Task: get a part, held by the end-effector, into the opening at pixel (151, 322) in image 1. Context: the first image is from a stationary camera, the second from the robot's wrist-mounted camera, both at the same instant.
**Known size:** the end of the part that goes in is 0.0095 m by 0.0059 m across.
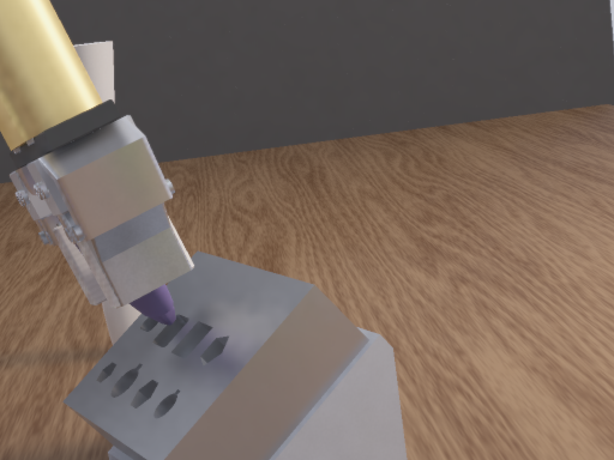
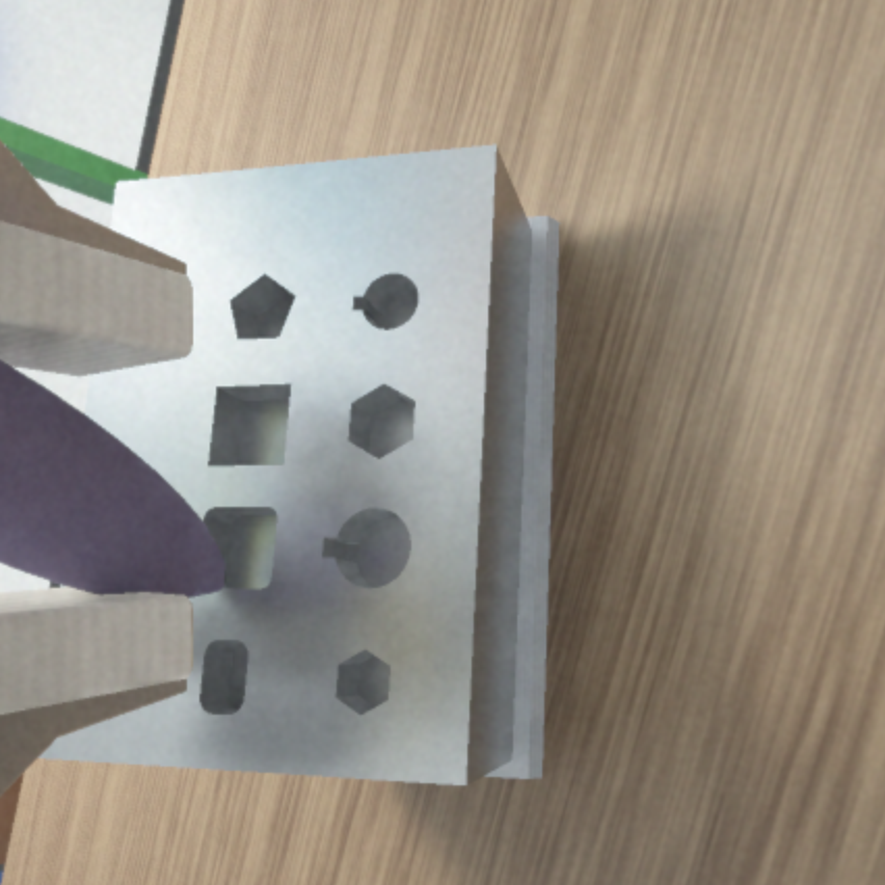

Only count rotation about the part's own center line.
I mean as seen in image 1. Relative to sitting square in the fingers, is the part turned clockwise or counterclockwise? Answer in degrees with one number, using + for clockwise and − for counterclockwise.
-16
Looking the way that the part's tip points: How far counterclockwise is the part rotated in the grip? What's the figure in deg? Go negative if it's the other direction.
16
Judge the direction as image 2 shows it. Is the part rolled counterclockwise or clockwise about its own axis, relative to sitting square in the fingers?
Counterclockwise
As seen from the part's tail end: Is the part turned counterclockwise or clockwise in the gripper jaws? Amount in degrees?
Counterclockwise, 16 degrees
